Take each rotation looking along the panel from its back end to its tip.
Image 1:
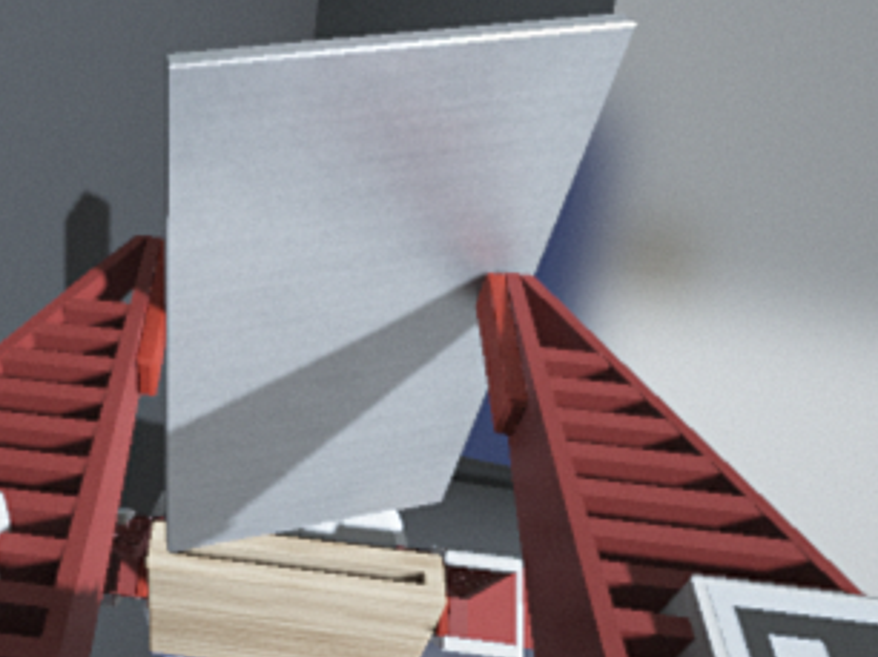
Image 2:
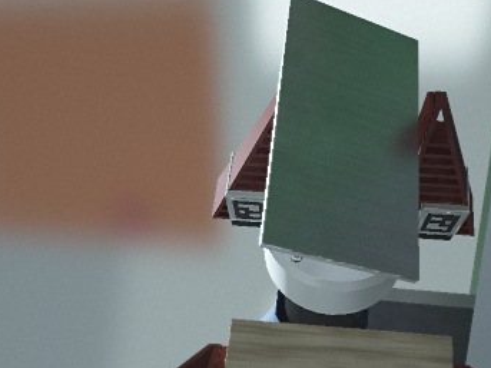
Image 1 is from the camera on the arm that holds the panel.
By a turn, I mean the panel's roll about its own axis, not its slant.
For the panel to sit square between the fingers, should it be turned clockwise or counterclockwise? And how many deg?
Clockwise, 18°
